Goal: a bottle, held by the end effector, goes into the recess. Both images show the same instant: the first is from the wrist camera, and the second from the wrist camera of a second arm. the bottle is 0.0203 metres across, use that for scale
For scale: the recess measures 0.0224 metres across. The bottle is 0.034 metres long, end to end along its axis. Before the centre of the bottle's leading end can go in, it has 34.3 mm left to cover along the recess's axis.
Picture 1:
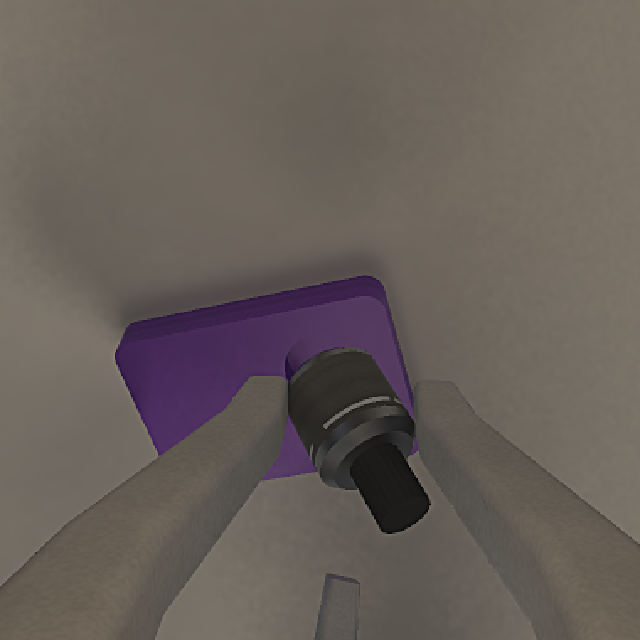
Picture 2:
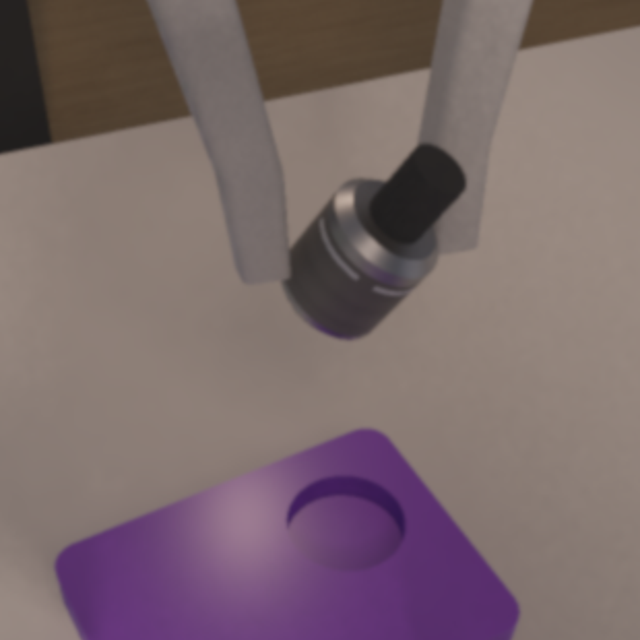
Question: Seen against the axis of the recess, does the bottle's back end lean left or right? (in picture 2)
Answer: right

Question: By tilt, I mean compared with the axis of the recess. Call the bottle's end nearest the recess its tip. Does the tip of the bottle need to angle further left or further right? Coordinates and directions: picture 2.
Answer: Further right

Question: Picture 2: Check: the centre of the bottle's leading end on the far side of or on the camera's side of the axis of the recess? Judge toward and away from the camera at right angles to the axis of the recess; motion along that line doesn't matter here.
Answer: far side

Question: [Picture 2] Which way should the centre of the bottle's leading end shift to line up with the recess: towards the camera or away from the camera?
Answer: towards

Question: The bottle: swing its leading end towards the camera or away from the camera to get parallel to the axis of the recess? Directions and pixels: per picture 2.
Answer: towards

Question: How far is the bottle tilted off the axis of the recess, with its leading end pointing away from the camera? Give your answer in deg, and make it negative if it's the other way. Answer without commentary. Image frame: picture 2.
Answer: 4.0
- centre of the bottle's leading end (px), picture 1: [325, 376]
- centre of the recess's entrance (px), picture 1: [328, 368]
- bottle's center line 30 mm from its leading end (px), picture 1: [395, 498]
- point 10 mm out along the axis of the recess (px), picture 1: [326, 393]
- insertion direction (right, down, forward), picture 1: [0.05, -0.47, 0.88]
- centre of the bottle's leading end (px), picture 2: [323, 298]
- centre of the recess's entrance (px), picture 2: [345, 521]
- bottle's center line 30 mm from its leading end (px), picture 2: [425, 185]
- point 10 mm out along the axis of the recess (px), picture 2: [349, 488]
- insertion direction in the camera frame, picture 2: [0.03, 0.62, 0.78]
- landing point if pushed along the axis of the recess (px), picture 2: [316, 427]
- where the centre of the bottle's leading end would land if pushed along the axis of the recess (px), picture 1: [330, 288]
